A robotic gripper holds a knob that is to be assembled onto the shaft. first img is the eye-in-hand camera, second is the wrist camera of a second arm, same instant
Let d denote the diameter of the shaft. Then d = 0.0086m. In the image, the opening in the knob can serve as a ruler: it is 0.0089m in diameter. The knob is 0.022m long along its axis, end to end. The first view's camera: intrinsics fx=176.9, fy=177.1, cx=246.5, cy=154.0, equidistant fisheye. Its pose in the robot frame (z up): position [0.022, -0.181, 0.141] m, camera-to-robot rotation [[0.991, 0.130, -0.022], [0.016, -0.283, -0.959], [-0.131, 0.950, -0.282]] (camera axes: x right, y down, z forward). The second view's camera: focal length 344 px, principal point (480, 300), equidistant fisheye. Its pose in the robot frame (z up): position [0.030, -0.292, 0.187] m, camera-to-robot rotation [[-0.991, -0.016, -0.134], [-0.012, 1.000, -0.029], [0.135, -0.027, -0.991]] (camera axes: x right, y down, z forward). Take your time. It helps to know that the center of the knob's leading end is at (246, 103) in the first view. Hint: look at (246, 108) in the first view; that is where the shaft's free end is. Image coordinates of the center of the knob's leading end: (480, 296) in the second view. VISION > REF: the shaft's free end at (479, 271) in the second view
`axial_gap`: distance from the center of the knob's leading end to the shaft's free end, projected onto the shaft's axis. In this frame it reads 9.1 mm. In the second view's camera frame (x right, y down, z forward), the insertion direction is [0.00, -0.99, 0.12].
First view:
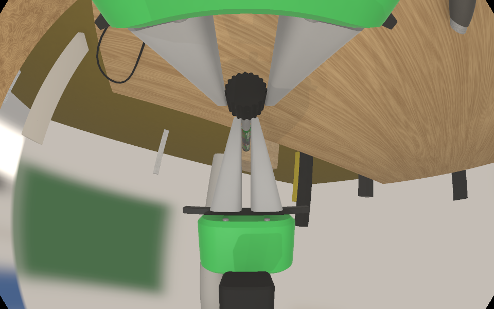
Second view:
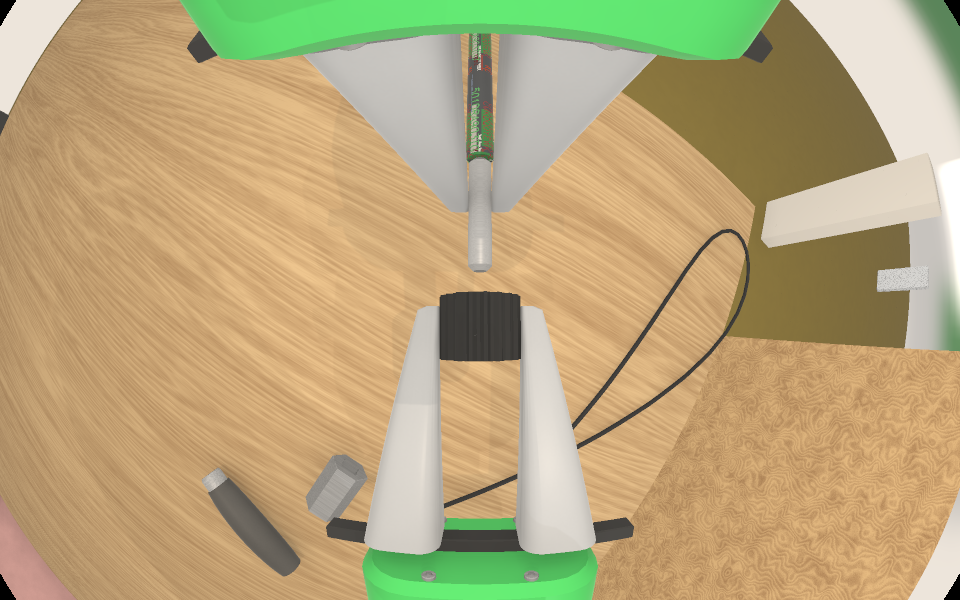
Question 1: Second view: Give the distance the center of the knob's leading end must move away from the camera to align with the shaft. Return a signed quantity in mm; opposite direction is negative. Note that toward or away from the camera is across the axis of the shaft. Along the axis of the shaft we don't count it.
0

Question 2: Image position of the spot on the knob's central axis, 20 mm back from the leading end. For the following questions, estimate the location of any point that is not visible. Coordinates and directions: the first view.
(245, 89)

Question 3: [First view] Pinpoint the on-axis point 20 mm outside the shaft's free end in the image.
(246, 96)

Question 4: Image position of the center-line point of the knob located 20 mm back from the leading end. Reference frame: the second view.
(480, 353)

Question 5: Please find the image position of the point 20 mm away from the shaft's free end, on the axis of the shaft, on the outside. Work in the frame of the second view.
(479, 327)

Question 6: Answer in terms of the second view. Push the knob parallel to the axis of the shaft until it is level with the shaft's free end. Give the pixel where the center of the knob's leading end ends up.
(480, 271)

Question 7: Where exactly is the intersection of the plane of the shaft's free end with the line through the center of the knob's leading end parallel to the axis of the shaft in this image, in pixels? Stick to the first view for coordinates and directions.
(246, 108)
